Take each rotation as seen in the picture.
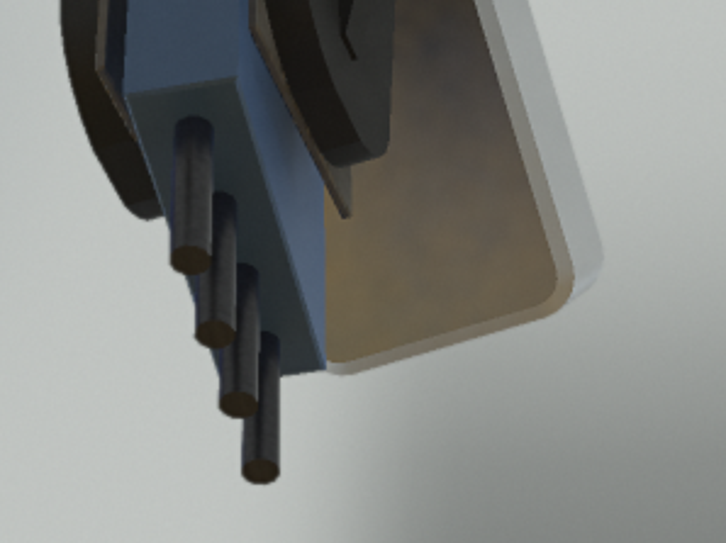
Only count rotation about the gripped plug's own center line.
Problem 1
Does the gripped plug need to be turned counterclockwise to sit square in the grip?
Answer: Yes
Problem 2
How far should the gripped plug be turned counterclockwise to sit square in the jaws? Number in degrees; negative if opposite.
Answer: 9
